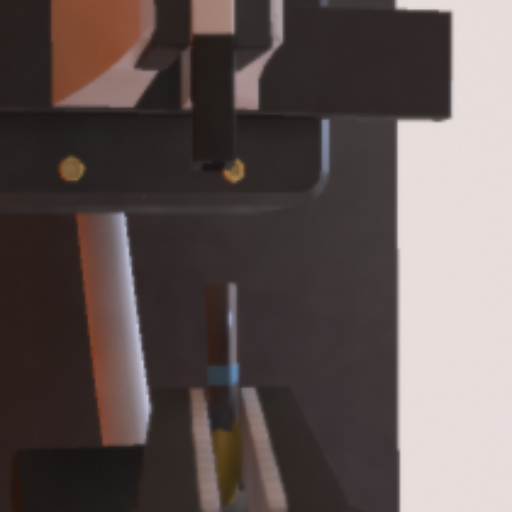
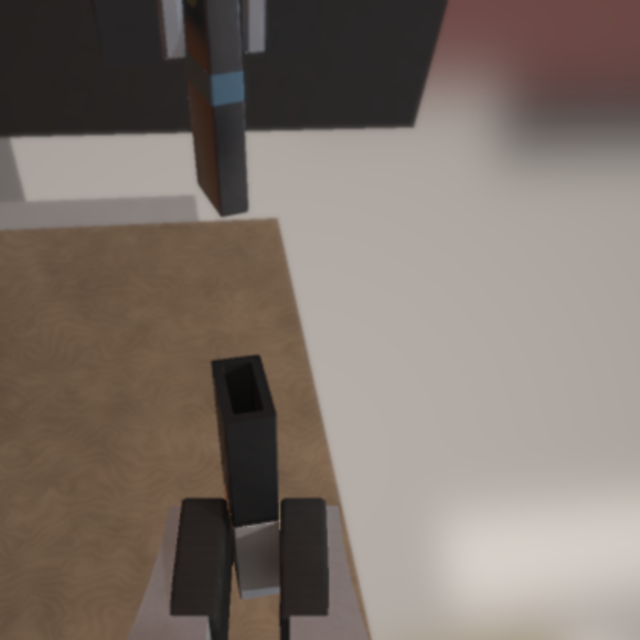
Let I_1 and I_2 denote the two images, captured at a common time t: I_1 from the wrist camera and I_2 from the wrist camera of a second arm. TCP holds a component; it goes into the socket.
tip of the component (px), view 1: (221, 284)
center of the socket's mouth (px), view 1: (212, 166)
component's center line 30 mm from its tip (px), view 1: (224, 488)
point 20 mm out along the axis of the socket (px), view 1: (214, 294)
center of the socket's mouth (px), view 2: (242, 387)
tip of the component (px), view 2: (222, 198)
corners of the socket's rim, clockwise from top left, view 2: (222, 365), (251, 361), (264, 410), (233, 415)
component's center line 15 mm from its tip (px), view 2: (211, 52)
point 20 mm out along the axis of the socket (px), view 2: (232, 237)
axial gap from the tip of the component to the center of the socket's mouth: 18.6 mm
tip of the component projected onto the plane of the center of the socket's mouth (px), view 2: (232, 332)
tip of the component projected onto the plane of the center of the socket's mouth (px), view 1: (219, 156)
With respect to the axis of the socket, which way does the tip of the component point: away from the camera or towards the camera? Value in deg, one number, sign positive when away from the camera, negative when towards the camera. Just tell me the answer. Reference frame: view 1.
1
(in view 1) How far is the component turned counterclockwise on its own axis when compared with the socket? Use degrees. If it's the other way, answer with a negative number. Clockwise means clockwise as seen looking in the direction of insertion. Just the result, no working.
11
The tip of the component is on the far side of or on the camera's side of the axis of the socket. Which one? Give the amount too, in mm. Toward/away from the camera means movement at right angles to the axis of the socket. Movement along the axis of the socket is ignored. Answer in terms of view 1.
camera's side, 10.8 mm
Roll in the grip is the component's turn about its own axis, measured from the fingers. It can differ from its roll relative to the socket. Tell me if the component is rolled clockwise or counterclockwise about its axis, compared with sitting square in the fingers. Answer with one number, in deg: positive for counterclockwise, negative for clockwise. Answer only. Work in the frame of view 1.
11
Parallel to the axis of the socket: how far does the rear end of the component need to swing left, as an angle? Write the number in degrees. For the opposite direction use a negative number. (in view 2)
0
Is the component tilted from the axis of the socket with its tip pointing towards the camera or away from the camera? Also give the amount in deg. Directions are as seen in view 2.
towards, 1 degree
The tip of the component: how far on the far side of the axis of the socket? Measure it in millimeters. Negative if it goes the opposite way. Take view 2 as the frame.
10.8
